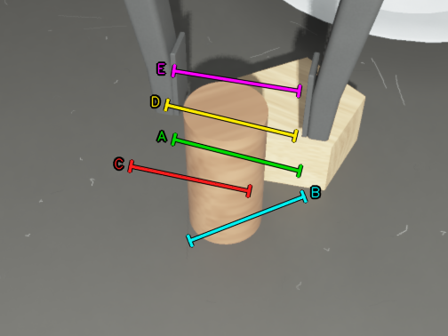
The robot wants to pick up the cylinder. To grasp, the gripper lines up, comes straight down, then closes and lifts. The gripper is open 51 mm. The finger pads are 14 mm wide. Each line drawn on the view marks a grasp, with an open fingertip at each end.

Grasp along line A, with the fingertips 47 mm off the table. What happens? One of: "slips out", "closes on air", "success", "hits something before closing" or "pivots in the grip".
success
